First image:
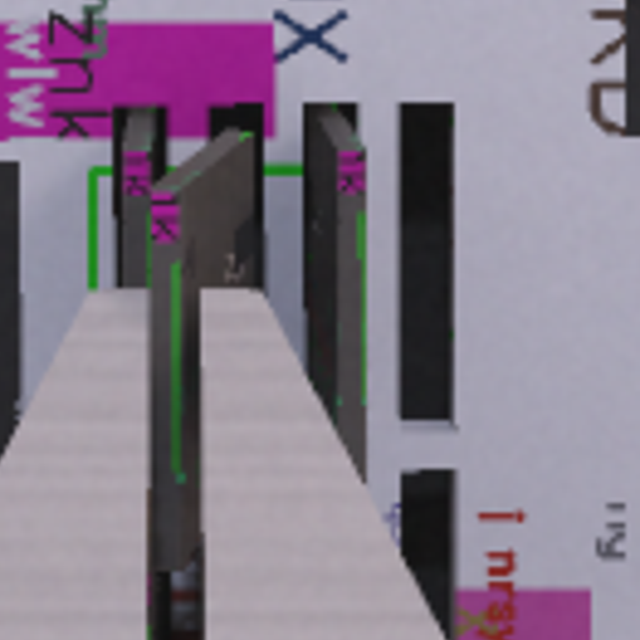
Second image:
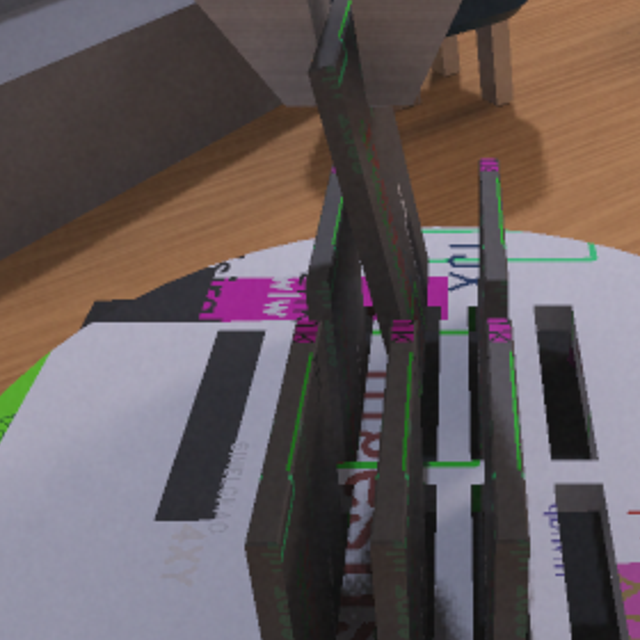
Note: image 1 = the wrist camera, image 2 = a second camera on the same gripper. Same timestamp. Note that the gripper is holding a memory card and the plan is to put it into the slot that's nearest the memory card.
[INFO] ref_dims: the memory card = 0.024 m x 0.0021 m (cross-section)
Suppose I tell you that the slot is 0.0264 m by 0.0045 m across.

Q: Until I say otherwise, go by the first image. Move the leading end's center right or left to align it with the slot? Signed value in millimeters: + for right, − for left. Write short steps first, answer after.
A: Leading end at (239, 286), slot at (237, 268)
Gap along the axis ≈ 6.5 mm
Pushed straight in, it lands at (237, 270)
Its miss has a component of 0.4 px right
Scale that way ≈ 12.51 px/mm
Offset = 0.4 / 12.51 = 0.0 mm
Answer: 0.0

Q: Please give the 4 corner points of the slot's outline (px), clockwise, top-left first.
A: (208, 103), (264, 103), (265, 432), (209, 432)

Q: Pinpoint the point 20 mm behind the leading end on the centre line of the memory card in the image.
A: (196, 340)

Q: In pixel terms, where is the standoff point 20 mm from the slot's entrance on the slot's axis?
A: (245, 319)

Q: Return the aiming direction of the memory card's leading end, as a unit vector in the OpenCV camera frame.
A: [0.18, -0.02, 0.98]

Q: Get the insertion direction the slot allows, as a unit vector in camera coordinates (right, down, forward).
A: [0.00, -0.03, 1.00]

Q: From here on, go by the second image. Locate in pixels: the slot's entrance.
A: (417, 375)

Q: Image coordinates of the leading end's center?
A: (416, 325)

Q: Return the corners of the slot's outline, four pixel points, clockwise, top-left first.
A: (402, 306), (440, 306), (437, 461), (389, 461)

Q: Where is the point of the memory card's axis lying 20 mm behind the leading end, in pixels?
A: (370, 146)

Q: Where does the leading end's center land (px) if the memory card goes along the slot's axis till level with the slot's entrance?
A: (418, 376)
